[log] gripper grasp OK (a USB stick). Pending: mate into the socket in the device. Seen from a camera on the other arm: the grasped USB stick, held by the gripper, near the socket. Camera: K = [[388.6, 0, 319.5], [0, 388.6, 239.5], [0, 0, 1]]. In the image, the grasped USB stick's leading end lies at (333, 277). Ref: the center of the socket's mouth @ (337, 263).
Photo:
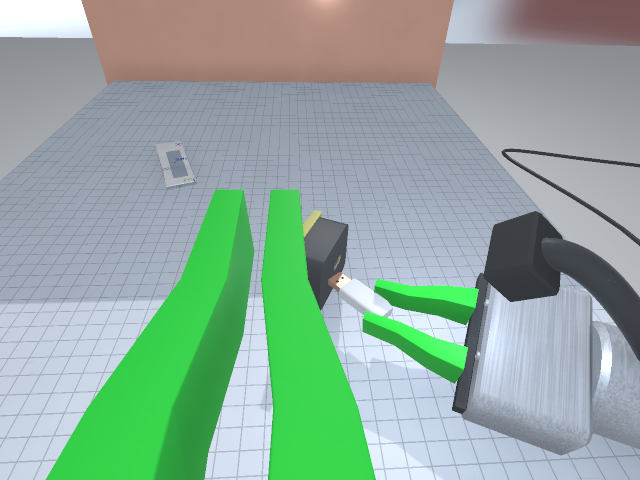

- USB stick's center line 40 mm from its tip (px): (379, 310)
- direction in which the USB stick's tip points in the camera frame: [-0.71, -0.47, 0.53]
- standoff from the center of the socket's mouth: 2.4 mm
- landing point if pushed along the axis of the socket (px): (330, 276)

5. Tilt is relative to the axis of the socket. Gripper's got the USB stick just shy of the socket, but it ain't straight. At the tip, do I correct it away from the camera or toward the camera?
Toward

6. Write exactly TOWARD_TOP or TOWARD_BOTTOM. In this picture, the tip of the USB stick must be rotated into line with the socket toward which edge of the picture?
TOWARD_BOTTOM

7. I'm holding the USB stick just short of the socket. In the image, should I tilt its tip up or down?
Down

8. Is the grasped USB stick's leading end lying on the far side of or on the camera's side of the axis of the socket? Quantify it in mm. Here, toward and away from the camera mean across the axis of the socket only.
Unclear from this view: somewhere between 15.0 mm to the camera's side and 1.0 mm to the camera's side. A closer look or another angle would help.

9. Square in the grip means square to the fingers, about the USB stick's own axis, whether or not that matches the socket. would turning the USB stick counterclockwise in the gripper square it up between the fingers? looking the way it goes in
yes
